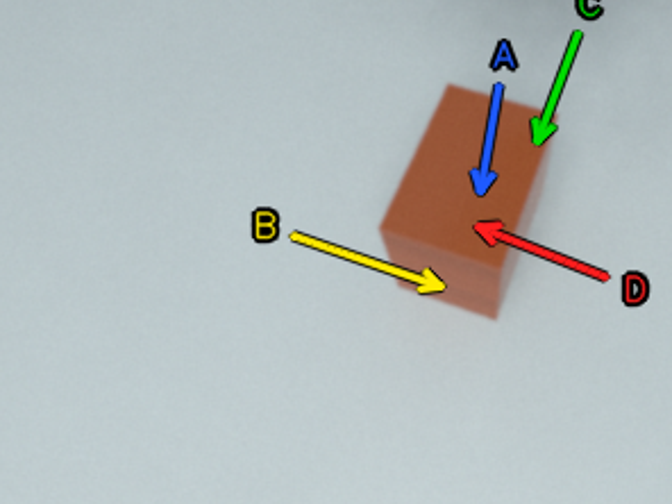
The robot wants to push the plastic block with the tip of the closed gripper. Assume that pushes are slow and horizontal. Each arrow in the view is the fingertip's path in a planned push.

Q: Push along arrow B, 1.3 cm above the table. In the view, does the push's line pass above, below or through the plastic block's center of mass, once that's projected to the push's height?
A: Below it

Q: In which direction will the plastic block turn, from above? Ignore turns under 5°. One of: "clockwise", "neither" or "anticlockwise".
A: anticlockwise
